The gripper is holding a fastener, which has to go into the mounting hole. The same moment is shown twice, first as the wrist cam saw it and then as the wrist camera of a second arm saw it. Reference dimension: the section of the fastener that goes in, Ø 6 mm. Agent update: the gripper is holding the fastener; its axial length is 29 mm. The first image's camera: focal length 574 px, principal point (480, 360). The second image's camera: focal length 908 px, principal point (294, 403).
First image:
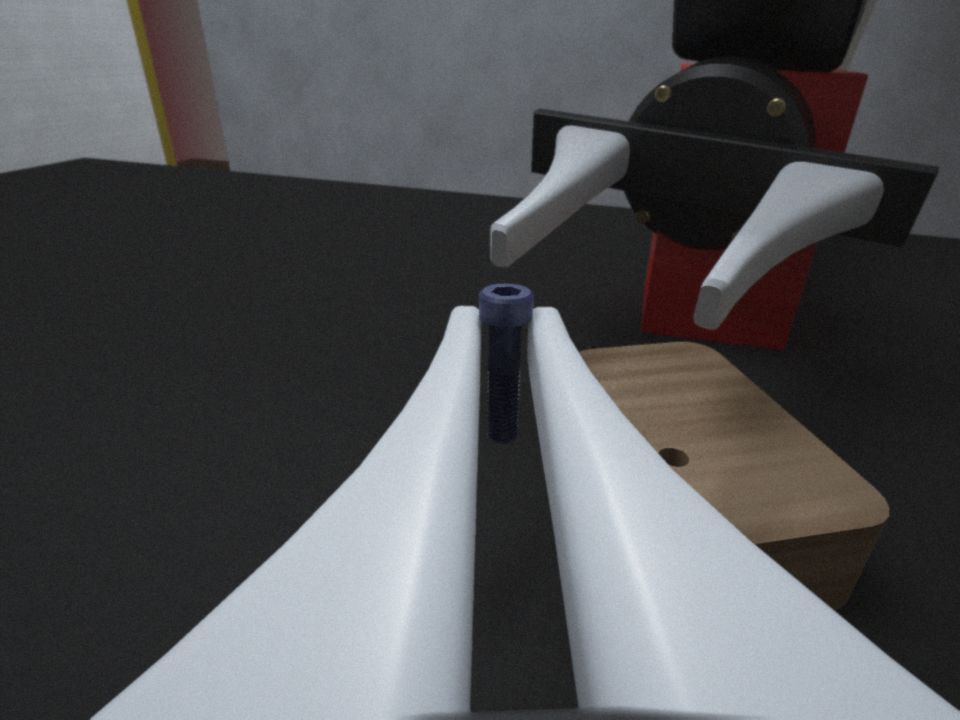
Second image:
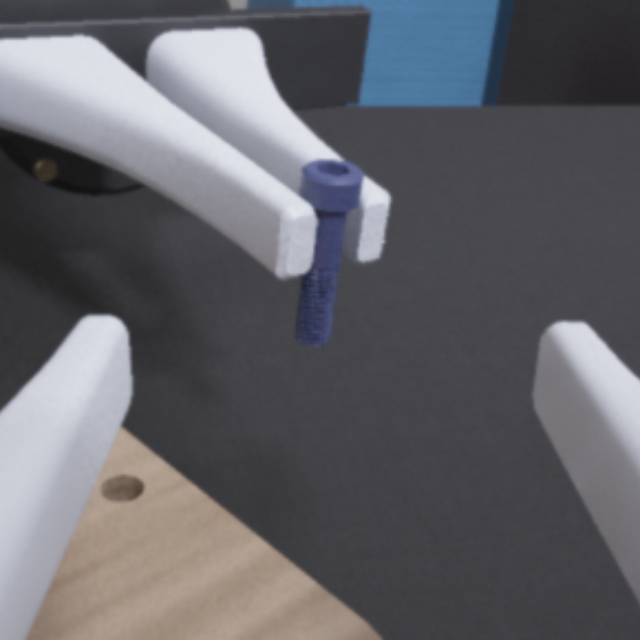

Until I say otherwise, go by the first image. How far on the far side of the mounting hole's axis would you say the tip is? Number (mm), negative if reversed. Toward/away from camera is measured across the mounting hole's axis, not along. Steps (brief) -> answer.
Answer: The first image: tip at (502, 435), mounting hole at (673, 457)
The second image: tip at (311, 337), mounting hole at (122, 488)
Let g be the gap along the axis, d the offset away from the first image's camera, and s the offset to the right in the first image
s ≈ -34.2 mm
In the first image it looks -4.2 mm out along the axis: 0.81 g + 0.58 d + 0.1 s = -4.2
In the second image it looks 22.6 mm out along the axis: 0.79 g - 0.61 d - 0.07 s = 22.6
Solving: g = 11.8 mm, d = -17.8 mm
Answer: -17.8

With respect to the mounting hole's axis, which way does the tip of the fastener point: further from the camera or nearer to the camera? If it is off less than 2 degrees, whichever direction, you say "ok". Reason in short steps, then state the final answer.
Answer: If it were straight, the fastener would be seen about 53° from end-on
It's seen about 57° from end-on
Its back end leans 57 - 53 = 4° further from the camera, so its tip points nearer to the camera
Answer: nearer
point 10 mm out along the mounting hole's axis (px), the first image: (682, 418)
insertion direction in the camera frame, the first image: [-0.01, 0.87, 0.49]
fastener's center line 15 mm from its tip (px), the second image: (322, 255)
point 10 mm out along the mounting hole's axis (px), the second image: (119, 431)
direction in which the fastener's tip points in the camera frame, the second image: [-0.10, 0.81, 0.58]
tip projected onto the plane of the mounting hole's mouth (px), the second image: (306, 397)
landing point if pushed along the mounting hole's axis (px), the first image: (500, 482)
